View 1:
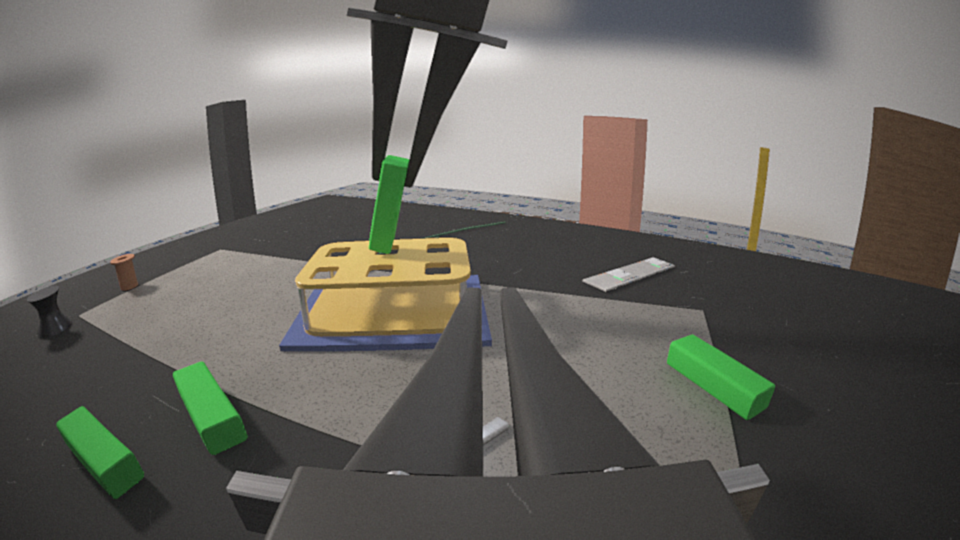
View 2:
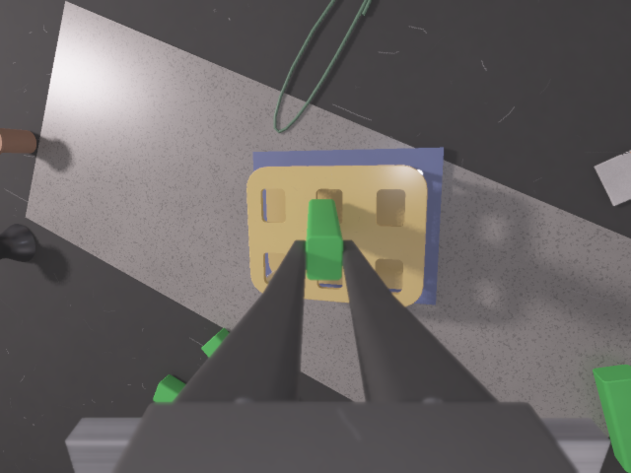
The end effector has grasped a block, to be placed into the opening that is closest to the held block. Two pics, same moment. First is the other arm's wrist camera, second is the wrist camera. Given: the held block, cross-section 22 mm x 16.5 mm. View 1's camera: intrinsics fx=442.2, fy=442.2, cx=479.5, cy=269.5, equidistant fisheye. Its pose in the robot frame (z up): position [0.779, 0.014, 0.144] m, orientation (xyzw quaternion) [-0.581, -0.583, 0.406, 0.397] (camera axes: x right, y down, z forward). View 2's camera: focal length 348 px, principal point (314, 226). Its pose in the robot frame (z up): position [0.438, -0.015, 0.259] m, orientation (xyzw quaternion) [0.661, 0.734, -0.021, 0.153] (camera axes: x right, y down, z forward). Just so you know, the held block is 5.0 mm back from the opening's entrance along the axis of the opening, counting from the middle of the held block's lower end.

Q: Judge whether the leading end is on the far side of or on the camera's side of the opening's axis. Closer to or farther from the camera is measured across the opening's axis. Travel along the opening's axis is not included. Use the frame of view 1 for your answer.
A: camera's side
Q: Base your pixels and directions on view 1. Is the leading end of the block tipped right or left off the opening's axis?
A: left
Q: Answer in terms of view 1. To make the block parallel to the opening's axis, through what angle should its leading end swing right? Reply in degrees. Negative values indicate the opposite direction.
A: 13
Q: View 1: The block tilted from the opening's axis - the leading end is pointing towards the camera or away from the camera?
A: away
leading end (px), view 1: (381, 245)
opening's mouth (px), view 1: (387, 249)
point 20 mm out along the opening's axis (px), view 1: (385, 224)
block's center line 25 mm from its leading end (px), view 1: (386, 215)
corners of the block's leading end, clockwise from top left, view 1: (373, 237), (393, 241), (389, 254), (368, 250)
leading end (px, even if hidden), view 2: (321, 215)
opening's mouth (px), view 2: (329, 206)
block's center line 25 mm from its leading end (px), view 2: (322, 228)
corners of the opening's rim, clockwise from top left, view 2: (315, 188), (342, 189), (342, 224), (316, 224)
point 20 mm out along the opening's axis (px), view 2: (321, 210)
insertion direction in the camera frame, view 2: [0.25, -0.17, 0.95]
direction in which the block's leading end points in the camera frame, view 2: [0.00, -0.32, 0.95]
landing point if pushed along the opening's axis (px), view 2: (323, 214)
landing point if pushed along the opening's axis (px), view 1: (381, 252)
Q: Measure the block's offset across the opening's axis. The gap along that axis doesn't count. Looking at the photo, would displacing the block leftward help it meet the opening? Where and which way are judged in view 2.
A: No
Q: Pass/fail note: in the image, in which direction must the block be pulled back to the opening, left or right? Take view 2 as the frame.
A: Right
